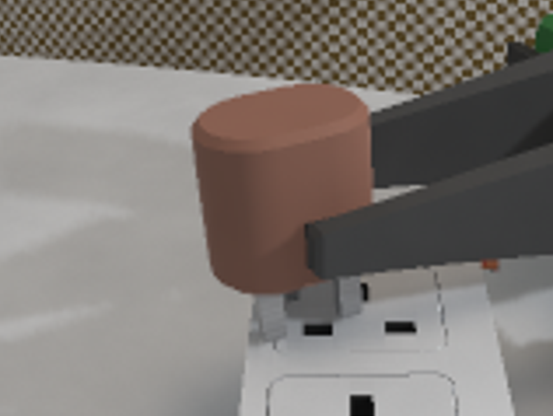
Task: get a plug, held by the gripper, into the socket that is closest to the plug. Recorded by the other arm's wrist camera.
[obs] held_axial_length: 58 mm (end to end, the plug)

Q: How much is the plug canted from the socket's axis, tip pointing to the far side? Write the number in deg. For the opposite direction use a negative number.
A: -1
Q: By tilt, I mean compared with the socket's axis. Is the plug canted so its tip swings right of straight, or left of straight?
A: Right
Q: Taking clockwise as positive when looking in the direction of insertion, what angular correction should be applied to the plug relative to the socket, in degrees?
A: 24°
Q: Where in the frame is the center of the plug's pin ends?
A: (298, 308)
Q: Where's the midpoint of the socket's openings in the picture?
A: (358, 308)
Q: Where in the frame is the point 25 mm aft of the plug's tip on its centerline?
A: (290, 228)
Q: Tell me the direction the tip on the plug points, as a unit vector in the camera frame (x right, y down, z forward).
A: [0.00, 0.84, 0.54]
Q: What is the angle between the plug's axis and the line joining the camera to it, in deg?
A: 56
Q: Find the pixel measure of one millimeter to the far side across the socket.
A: 2.1
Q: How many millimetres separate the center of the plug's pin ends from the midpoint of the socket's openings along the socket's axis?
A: 0.6 mm
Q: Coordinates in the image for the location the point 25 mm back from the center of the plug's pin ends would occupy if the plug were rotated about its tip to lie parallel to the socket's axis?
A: (293, 229)
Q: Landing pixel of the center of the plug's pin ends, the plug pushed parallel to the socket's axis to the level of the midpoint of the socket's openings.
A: (298, 309)
